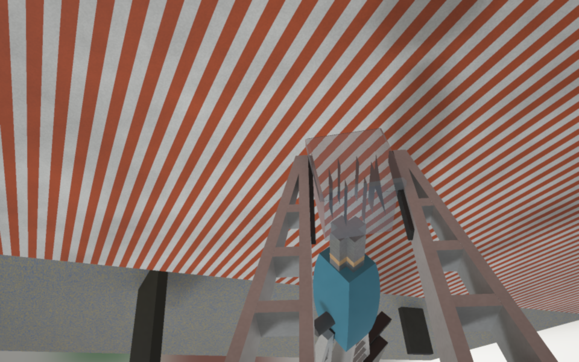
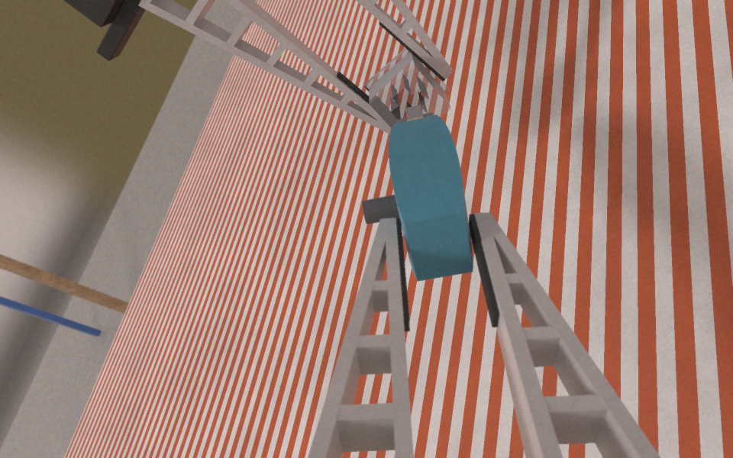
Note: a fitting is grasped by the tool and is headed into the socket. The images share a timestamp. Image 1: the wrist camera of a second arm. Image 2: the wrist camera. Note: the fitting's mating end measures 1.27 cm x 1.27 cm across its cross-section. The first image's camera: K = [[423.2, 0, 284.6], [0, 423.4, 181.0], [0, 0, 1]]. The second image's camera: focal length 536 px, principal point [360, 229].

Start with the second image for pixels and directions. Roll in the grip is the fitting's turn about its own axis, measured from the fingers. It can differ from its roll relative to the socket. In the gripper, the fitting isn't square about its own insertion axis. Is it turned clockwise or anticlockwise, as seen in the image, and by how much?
anticlockwise, 8°
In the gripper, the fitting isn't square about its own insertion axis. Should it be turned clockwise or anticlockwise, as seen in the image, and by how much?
clockwise, 8°
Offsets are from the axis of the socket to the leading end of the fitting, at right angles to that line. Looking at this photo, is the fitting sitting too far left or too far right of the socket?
It's sitting too far right.
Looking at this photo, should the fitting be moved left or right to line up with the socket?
It should be moved left.
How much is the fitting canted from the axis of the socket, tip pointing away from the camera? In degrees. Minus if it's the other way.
0
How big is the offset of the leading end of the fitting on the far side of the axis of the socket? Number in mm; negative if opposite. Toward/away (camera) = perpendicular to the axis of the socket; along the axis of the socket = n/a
2
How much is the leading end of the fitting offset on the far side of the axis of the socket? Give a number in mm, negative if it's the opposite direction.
2
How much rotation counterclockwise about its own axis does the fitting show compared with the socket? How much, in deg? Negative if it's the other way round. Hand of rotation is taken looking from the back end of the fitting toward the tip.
-29
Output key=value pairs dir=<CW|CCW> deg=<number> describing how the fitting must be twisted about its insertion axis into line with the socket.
dir=CCW deg=29
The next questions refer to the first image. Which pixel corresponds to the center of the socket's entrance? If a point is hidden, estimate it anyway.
[350, 210]
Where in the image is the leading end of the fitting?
[348, 228]
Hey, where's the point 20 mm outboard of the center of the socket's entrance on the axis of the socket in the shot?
[349, 246]
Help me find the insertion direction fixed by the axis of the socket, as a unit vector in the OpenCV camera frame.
[-0.08, -0.71, -0.70]
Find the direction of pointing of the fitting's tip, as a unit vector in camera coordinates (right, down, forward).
[-0.08, -0.71, -0.70]
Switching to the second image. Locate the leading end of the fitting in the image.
[415, 122]
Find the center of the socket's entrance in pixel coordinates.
[410, 106]
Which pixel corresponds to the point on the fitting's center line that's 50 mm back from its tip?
[428, 191]
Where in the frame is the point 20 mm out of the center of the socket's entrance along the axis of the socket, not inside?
[413, 127]
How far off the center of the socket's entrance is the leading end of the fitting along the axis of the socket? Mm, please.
12 mm
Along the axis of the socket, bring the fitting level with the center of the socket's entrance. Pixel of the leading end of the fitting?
[413, 110]
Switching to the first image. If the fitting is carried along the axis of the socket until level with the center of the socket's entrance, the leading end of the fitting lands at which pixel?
[348, 206]
